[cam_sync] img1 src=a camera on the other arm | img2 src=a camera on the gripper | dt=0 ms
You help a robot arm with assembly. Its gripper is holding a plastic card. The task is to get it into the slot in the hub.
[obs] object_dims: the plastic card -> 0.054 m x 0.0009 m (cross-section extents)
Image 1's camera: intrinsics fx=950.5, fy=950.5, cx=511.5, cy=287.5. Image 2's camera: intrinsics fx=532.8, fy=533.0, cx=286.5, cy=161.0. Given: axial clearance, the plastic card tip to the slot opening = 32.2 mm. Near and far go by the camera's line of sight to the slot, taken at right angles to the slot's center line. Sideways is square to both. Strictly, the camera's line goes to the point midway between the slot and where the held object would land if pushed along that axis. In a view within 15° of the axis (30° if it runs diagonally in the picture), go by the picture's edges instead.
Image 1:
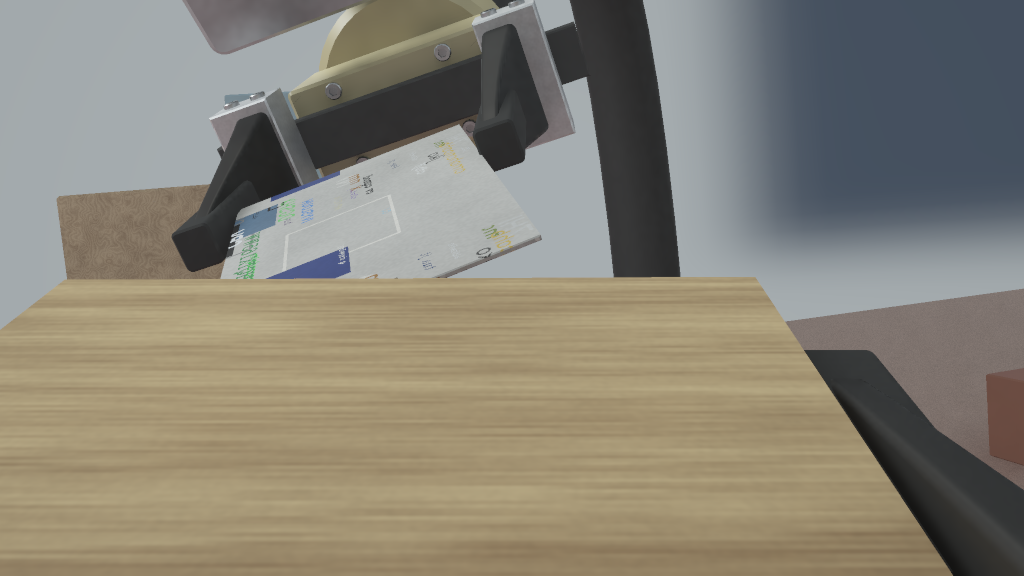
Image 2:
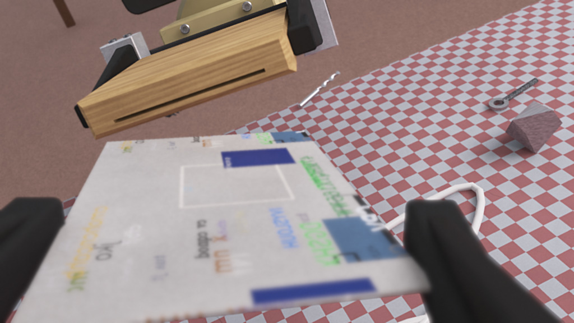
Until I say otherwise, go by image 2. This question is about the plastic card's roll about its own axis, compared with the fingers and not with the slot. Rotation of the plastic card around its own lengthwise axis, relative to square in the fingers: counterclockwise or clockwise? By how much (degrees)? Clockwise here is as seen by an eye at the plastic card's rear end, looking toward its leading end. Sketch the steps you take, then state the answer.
Across its leading end, its midline runs from (112, 143) to (299, 132)
Square in the fingers, that would run from (112, 142) to (299, 132)
So it's rolled about 0°
So: 0 degrees

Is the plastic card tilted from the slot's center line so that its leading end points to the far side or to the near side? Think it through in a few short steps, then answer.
Leading end at (208, 137)
50 mm back along its center line: (218, 204)
If it were straight, that would be at (168, 222)
The difference has a component of 37.1 px to the near side
At about 4.71 px/mm, that's 37.1 / 4.71 = 7.9 mm
Its rear end leans asin(7.9 / 50) = 9° that way, so its leading end points to the far side
So: Far side

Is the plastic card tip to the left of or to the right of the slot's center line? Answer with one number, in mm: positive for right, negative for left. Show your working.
Leading end at (208, 137), slot at (188, 96)
Gap along the axis ≈ 32.2 mm
Pushed straight in, it lands at (223, 106)
Its miss has a component of 35.2 px right
Scale that way ≈ 3.06 px/mm
Offset = 35.2 / 3.06 = 11.5 mm
So: 11.5

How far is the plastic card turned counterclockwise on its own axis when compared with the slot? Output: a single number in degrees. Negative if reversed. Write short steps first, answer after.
Across its leading end, its midline runs from (112, 143) to (299, 132)
Matched to the slot, that would run from (121, 171) to (294, 104)
So it's rolled about 19° clockwise
So: -19

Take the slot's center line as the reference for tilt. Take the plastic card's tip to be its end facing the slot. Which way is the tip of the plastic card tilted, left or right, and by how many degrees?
Left, 7 degrees

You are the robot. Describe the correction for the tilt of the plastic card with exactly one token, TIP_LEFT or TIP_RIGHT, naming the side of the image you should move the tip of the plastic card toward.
TIP_RIGHT

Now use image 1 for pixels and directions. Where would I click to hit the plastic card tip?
(371, 305)

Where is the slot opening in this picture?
(412, 354)

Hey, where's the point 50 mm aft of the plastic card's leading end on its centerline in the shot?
(356, 211)

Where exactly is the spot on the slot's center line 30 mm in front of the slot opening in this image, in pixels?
(435, 265)

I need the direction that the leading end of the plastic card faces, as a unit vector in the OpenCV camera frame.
[0.19, 0.35, -0.92]

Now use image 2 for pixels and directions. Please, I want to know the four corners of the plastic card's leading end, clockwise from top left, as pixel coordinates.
(112, 141), (299, 130), (299, 133), (113, 144)

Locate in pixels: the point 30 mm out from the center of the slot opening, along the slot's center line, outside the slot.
(167, 123)

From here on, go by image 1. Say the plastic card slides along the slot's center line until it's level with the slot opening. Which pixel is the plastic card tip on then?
(329, 409)

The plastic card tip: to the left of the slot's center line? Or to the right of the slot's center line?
Left
